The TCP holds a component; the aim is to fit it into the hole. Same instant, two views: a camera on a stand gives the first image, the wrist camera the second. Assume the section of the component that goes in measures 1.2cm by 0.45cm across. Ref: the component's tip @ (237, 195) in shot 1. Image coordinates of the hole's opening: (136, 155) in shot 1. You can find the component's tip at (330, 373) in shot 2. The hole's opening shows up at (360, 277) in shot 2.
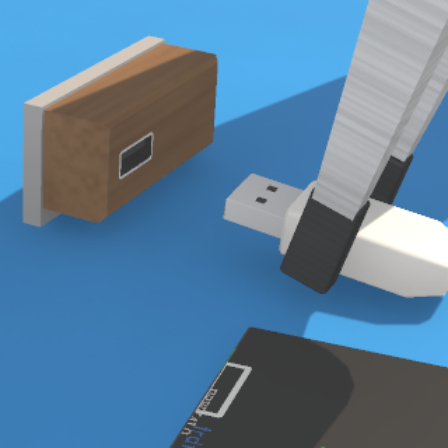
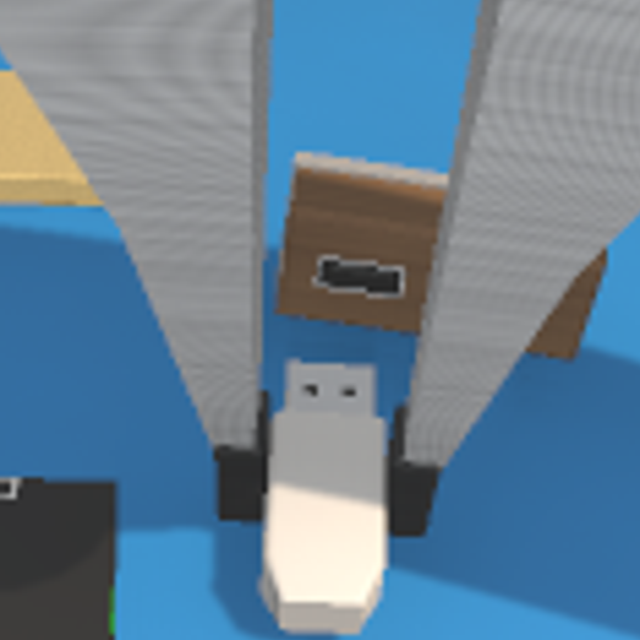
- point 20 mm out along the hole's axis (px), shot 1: (229, 178)
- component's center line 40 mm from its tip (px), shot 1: (440, 264)
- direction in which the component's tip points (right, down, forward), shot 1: [-0.90, -0.31, 0.32]
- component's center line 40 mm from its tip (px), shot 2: (321, 600)
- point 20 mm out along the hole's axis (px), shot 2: (353, 354)
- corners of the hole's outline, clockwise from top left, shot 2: (322, 259), (403, 271), (397, 296), (317, 284)
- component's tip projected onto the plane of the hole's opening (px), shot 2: (339, 283)
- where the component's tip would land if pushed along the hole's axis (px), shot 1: (128, 168)

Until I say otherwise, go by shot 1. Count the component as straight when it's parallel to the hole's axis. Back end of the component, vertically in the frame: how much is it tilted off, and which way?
5°, down

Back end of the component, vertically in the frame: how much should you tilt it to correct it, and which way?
5°, up

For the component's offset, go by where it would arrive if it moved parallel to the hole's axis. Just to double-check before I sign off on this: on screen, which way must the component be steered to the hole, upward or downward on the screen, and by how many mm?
Upward, 2.8 mm

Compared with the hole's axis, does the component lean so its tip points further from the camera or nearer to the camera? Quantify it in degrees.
nearer, 5°

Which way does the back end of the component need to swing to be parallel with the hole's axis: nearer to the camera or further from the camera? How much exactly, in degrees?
nearer, 5°

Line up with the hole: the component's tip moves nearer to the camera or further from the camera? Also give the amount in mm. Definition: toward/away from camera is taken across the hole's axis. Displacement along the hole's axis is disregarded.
further, 1.9 mm

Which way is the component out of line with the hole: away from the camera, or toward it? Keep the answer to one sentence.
It is out of line toward the camera.

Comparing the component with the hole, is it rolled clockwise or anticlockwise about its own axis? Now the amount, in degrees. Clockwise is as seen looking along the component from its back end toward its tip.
anticlockwise, 4°
